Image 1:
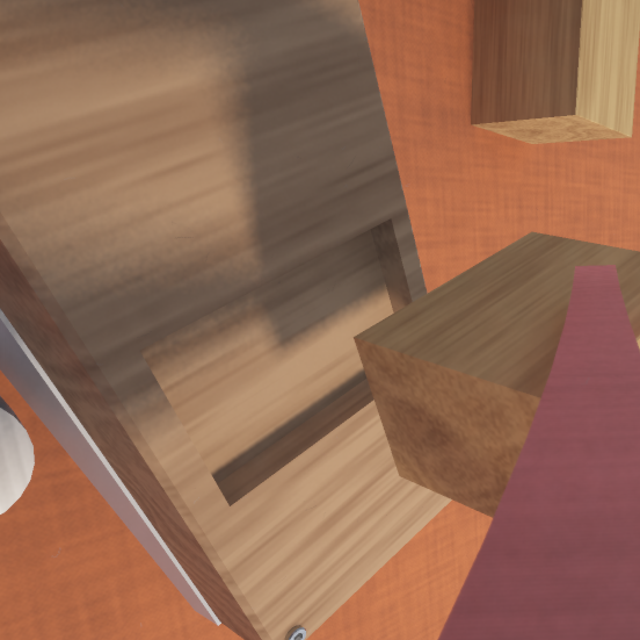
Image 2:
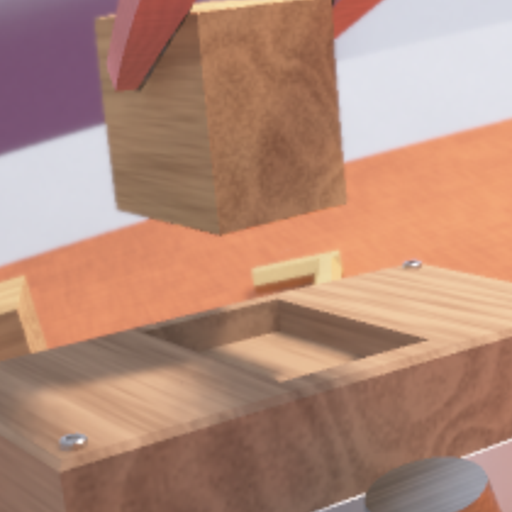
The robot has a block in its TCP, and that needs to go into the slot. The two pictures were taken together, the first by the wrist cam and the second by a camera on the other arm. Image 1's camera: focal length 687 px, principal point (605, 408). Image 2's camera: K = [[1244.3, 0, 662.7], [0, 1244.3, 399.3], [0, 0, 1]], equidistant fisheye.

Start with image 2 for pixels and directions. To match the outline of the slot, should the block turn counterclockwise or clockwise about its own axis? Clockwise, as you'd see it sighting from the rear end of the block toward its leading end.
counterclockwise
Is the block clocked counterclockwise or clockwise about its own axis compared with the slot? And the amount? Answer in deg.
clockwise, 2 degrees
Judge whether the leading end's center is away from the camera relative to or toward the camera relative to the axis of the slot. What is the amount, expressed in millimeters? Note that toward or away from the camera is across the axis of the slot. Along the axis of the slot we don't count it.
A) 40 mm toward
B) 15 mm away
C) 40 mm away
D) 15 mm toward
B
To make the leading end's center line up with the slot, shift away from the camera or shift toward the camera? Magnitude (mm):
toward, 15 mm
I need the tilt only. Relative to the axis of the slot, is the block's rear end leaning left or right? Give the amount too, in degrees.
left, 3 degrees
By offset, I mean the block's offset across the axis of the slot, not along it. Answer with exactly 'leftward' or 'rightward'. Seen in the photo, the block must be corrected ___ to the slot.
rightward
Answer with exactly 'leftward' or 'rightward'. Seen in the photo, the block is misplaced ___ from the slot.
leftward
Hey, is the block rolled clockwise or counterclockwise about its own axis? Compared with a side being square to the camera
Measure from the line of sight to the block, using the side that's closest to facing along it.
counterclockwise
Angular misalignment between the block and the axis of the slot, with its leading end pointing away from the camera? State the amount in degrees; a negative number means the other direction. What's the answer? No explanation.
2
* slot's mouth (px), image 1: (313, 356)
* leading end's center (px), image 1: (467, 347)
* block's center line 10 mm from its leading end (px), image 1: (507, 359)
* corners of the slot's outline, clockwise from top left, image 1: (139, 350), (391, 218), (427, 360), (229, 506)
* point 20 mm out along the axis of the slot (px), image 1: (386, 387)
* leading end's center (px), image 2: (226, 207)
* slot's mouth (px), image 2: (278, 335)
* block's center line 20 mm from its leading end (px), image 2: (216, 112)
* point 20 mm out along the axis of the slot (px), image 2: (272, 238)
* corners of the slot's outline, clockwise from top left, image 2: (141, 331), (277, 298), (429, 339), (280, 381)
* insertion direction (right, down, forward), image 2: [-0.01, 0.95, 0.32]
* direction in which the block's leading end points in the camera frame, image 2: [0.02, 0.93, 0.36]
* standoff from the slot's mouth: 25 mm
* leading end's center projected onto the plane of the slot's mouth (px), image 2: (234, 321)
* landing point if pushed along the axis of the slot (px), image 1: (380, 315)
